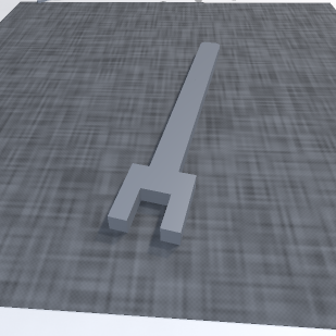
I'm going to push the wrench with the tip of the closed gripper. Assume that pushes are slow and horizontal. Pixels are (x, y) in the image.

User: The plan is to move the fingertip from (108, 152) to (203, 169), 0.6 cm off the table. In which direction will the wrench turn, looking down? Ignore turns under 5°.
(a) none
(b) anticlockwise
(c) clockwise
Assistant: b
